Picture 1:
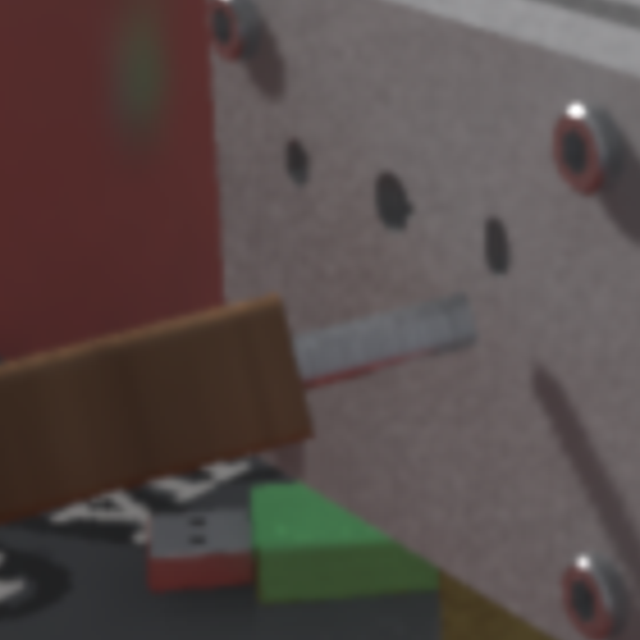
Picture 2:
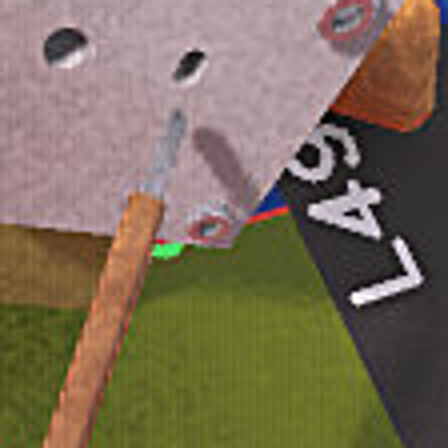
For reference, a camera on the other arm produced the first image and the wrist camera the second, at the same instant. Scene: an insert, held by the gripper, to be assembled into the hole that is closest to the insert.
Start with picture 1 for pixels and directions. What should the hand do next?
Swing the insert's rear end 21° nearer to the camera, pivoting on its leading end. Roll it 11° clockwise, as seen from its rear end. Shift the insert 4.3 mm toward the top of the picture and 1.5 mm nearer to the camera. Then push it straight in.
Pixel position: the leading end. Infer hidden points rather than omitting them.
[470, 318]
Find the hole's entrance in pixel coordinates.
[496, 247]
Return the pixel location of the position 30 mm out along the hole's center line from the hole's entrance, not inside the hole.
[85, 340]
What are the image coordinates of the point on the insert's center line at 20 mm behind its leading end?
[178, 396]
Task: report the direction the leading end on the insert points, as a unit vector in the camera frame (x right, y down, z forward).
[0.93, -0.24, 0.26]
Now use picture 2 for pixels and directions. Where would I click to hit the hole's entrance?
[190, 68]
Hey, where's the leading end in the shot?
[176, 122]
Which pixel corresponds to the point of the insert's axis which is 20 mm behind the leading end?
[119, 289]
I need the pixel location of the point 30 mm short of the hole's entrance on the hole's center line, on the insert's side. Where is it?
[209, 332]
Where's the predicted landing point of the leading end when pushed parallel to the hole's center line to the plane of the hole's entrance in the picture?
[175, 103]
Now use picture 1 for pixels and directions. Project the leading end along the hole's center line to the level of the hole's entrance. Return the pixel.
[499, 311]
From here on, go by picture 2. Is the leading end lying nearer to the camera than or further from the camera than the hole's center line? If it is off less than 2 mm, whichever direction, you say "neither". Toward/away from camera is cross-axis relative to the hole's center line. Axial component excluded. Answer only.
Further
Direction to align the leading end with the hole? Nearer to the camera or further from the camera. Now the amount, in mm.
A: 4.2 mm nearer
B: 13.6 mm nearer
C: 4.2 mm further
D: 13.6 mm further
A
